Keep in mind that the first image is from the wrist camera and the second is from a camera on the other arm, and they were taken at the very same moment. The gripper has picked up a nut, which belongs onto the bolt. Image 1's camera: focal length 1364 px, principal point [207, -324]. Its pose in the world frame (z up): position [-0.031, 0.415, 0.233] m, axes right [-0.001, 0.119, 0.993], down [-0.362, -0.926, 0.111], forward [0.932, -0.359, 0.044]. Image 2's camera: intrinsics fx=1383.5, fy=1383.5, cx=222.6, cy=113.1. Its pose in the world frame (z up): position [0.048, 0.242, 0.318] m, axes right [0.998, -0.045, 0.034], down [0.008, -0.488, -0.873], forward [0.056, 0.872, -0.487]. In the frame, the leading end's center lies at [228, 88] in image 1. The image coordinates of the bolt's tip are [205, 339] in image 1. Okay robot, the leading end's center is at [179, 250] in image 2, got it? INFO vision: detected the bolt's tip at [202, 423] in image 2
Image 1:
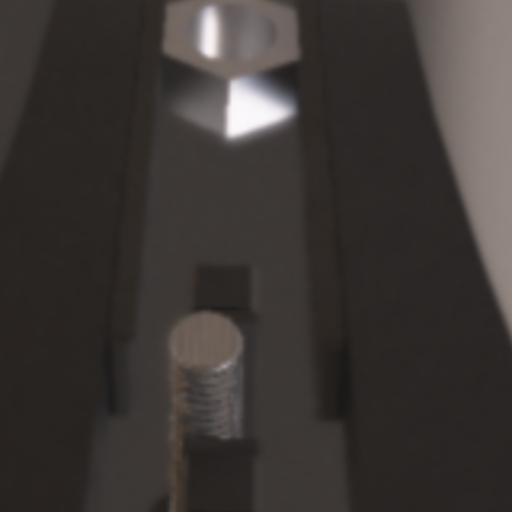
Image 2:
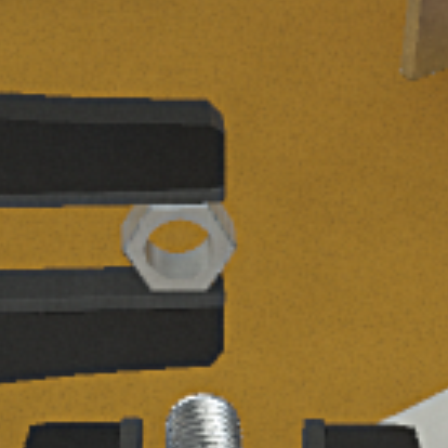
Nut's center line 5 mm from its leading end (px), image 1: [231, 32]
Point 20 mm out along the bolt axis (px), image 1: [206, 140]
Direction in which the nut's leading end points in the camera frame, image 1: [-0.04, 0.93, 0.38]
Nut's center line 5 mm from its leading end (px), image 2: [177, 224]
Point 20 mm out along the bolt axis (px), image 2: [194, 295]
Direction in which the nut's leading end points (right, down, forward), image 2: [0.06, 0.41, -0.91]
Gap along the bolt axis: 26 mm
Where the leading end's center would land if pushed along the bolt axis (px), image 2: [185, 406]
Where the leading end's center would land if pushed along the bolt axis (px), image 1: [225, 352]
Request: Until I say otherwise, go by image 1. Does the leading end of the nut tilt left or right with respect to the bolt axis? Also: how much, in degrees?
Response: 1.9° left
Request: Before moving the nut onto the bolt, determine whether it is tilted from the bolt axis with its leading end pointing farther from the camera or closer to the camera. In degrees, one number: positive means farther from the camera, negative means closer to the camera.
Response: 0.8
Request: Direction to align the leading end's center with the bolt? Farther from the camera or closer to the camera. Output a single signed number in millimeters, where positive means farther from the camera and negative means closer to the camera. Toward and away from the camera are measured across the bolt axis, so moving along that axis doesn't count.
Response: 1
